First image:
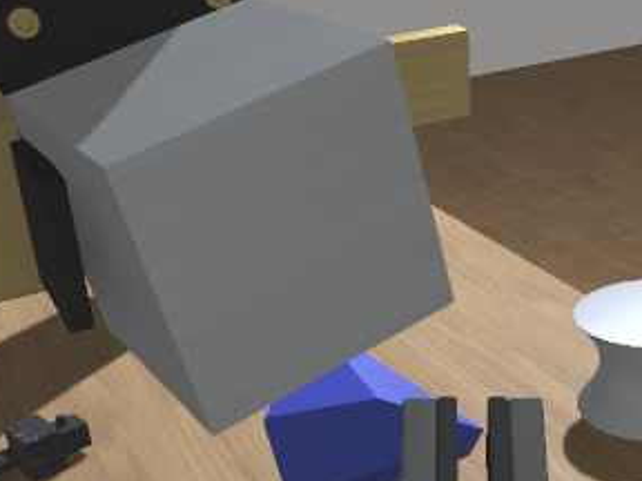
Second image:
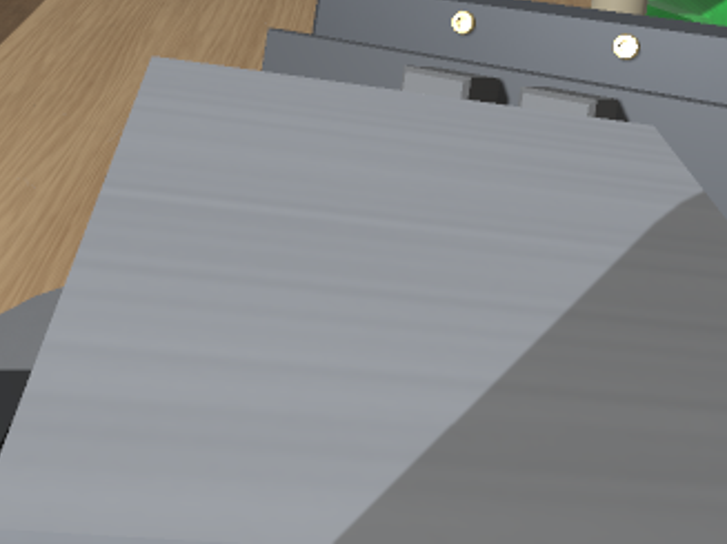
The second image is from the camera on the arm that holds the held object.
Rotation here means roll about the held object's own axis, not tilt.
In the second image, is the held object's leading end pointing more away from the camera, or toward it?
Away

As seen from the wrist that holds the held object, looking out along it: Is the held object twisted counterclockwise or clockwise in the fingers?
Clockwise
